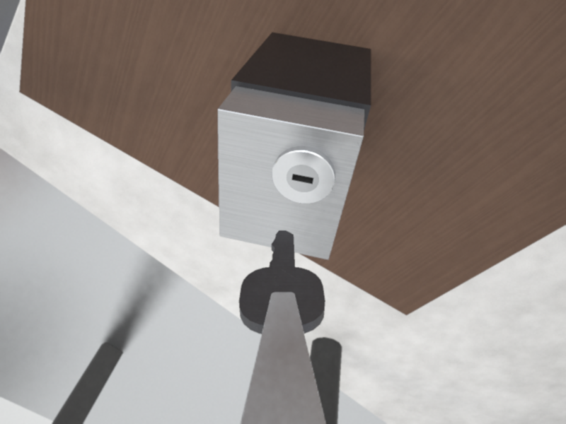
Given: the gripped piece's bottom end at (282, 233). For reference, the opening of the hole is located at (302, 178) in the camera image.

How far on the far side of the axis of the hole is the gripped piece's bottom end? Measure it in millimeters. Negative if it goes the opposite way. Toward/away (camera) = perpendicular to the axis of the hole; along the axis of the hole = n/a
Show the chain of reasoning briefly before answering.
Tip at (282, 233), hole at (302, 178)
Gap along the axis ≈ 29.7 mm
Pushed straight in, it lands at (294, 190)
Its miss has a component of 13.1 px farther from the camera
Scale that way ≈ 1.77 px/mm
Offset = 13.1 / 1.77 = 7.4 mm
Final answer: 7.4
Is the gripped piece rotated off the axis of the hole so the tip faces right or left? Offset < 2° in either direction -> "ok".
Left
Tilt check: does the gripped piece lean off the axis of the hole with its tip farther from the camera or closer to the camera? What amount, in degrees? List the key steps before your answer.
Tip at (282, 233)
30 mm back along its center line: (282, 283)
If it were straight, that would be at (265, 292)
The difference has a component of 11.1 px closer to the camera
At about 1.84 px/mm, that's 11.1 / 1.84 = 6.0 mm
Its rear end leans asin(6.0 / 30) = 12° that way, so its tip points farther from the camera
Final answer: Farther, 12°
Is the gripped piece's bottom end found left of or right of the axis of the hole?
Left
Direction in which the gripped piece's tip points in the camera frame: [0.00, -0.50, 0.87]
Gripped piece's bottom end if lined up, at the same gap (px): (291, 221)
